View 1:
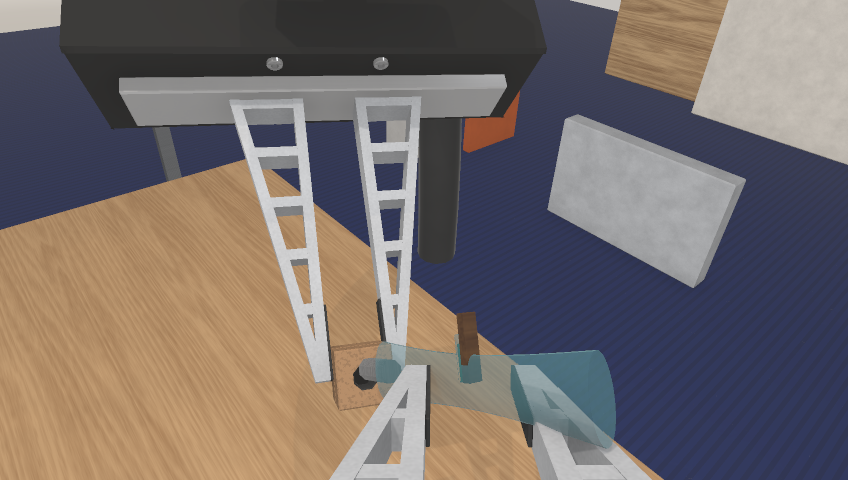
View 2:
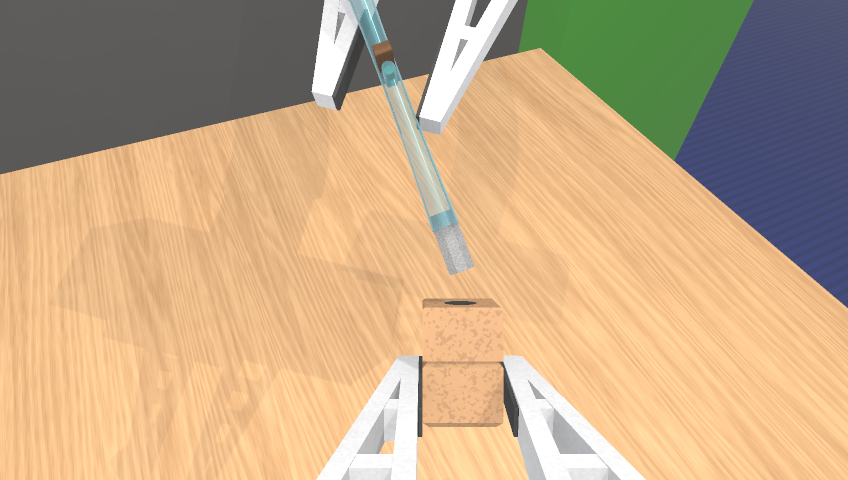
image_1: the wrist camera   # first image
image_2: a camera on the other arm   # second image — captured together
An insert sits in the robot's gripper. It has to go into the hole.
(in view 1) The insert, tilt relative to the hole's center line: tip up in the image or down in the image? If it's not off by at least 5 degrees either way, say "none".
none
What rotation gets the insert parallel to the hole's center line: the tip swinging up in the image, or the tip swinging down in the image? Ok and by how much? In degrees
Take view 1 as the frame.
Up, 1.2 degrees
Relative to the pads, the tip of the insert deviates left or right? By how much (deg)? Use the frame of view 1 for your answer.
Left, 34.9 degrees
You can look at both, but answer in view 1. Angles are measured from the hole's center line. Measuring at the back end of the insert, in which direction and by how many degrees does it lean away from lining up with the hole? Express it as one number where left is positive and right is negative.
-20.4°
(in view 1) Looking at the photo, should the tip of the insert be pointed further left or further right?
It should be pointed further right.
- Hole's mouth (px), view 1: [365, 377]
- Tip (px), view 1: [367, 368]
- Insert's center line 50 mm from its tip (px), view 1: [493, 384]
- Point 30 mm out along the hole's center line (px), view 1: [383, 392]
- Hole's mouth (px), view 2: [460, 302]
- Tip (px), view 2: [461, 270]
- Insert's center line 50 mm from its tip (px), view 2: [377, 43]
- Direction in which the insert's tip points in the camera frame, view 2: [0.35, 0.94, -0.01]
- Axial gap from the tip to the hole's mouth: 7 mm
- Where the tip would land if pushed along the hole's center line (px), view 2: [461, 304]
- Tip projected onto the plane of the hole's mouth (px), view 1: [364, 366]
